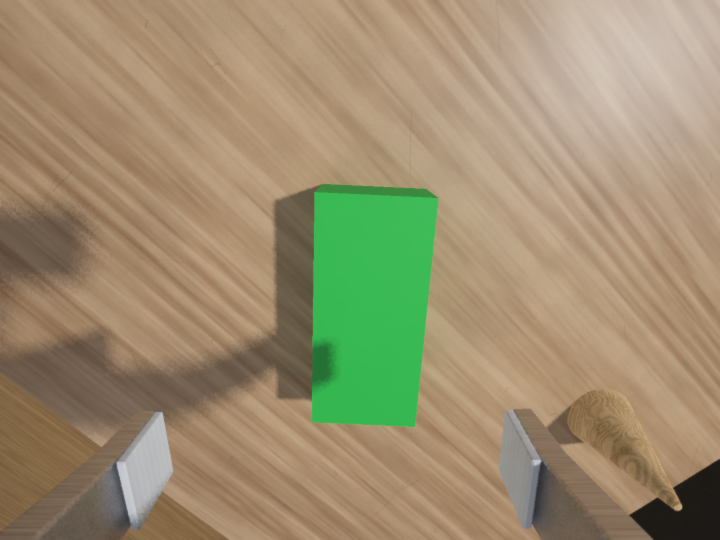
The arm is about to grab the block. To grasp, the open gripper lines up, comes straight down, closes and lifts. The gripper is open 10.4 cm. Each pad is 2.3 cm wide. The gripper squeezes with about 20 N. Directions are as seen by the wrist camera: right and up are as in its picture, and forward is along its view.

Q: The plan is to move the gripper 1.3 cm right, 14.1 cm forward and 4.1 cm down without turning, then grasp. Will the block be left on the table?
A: Yes.

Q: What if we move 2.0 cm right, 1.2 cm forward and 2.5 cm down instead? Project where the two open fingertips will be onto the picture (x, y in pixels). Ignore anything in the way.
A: [242, 498] and [546, 497]
